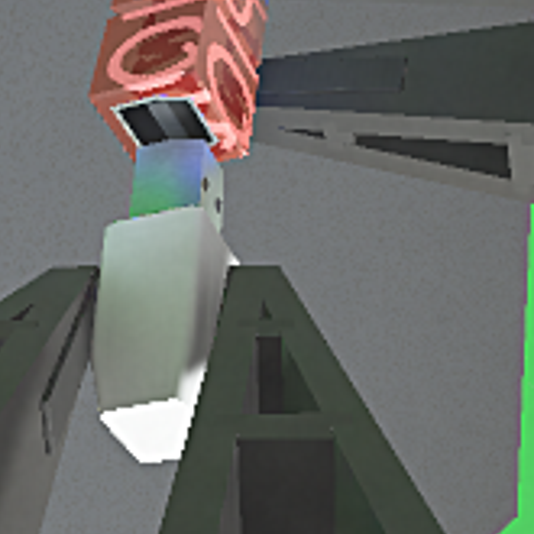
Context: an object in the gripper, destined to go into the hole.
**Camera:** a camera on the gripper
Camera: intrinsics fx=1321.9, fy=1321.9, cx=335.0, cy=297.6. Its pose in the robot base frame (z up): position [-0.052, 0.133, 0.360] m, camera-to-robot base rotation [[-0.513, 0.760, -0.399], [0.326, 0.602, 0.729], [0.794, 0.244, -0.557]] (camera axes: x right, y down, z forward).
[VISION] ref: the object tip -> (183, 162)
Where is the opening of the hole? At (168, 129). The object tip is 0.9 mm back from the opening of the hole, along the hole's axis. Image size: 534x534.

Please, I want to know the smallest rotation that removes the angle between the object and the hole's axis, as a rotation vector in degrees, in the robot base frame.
[1, 3, -3]
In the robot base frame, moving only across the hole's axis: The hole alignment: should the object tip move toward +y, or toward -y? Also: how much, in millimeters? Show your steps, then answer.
Move to the right ≈ -2.2 mm, along [-0.41, 0.53, 0.74]
Move further from the camera ≈ -3.7 mm, along [0.26, 0.85, -0.46]
y: -2.2 × 0.53 + -3.7 × 0.85 = -4.3 mm
=> 4.3 mm -y
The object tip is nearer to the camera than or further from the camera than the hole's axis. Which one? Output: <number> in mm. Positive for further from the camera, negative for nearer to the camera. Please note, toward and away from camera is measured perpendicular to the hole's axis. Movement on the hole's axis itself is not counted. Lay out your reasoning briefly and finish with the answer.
Leading end at (183, 162), hole at (168, 129)
Gap along the axis ≈ 0.9 mm
Pushed straight in, it lands at (184, 156)
Its miss has a component of 23.8 px further from the camera
Scale that way ≈ 6.44 px/mm
Offset = 23.8 / 6.44 = 3.7 mm
=> 3.7
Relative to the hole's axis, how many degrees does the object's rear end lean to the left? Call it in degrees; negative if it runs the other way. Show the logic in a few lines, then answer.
Leading end at (183, 162)
30 mm back along its center line: (163, 394)
If it were straight, that would be at (142, 389)
The difference has a component of 22.4 px to the right
At about 10.56 px/mm, that's 22.4 / 10.56 = 2.1 mm
Its rear end leans asin(2.1 / 30) = 4° that way, so its leading end points to the left
=> -4
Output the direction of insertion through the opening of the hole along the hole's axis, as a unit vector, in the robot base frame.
[-0.87, 0.00, -0.49]
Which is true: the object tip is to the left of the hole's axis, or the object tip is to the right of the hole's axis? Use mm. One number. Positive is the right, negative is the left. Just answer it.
2.2
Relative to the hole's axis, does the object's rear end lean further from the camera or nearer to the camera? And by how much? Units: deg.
1 degree further
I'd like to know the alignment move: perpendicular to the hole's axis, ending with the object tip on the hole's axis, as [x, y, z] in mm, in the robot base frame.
[0.0, -4.3, 0.1]
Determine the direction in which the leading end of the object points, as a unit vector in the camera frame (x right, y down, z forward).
[-0.01, -0.80, 0.60]
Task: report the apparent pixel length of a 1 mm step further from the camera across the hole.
6.6
